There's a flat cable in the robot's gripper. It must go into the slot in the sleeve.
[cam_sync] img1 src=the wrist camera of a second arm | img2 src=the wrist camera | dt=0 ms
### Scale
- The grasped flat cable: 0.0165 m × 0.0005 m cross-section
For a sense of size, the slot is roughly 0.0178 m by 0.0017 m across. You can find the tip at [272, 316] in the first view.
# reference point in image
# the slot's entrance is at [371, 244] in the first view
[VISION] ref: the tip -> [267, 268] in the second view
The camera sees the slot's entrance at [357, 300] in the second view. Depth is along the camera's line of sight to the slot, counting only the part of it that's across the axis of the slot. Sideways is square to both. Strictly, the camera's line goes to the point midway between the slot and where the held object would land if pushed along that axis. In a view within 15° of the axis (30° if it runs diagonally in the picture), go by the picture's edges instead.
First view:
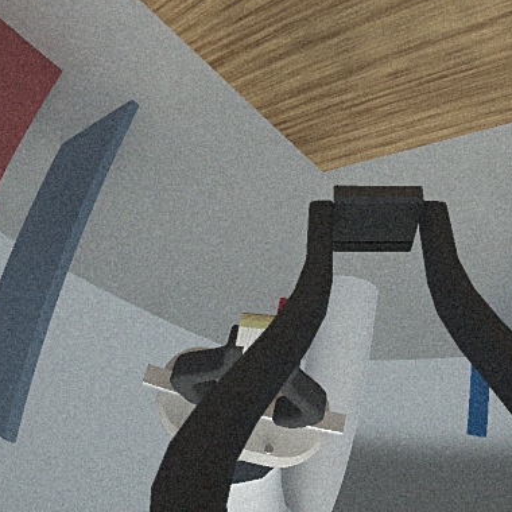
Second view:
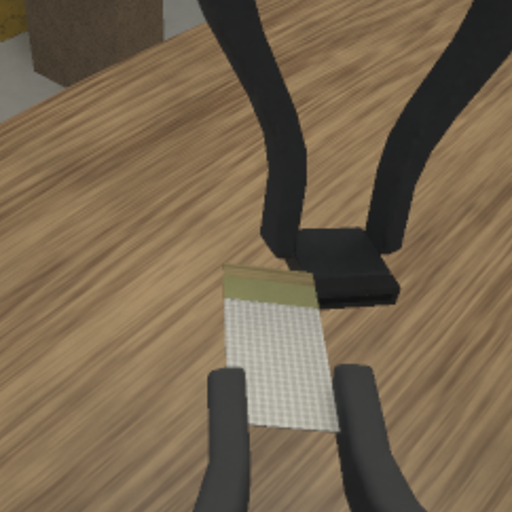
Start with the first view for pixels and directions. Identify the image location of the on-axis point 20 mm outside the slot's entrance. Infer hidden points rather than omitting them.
[366, 277]
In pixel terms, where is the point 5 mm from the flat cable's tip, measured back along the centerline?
[269, 322]
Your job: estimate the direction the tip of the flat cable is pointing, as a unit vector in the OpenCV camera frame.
[0.24, -0.62, -0.75]
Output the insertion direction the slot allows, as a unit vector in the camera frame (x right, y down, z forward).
[0.01, -0.63, -0.78]
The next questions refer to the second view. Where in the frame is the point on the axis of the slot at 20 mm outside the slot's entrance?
[393, 366]
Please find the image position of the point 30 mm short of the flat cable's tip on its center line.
[280, 389]
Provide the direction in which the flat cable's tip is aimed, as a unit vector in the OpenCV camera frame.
[-0.01, -0.67, 0.74]
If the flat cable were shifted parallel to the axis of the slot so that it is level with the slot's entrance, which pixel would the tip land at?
[253, 238]
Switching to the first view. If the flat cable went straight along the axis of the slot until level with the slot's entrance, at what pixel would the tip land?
[268, 302]
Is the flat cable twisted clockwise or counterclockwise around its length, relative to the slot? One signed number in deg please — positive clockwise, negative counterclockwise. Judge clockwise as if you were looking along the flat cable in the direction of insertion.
2
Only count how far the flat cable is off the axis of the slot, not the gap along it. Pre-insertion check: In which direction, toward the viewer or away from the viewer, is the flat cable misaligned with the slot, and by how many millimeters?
Toward the viewer, 16.4 mm
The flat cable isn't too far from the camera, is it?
No, it isn't.
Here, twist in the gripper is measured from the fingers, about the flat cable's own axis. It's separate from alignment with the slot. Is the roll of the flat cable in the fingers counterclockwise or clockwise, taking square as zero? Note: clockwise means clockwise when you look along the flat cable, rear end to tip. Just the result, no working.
Clockwise
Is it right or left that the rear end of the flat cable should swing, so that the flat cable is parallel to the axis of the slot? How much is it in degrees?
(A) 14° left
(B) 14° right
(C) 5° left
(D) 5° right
B
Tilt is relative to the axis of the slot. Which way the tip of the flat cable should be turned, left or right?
It should be turned to the left.
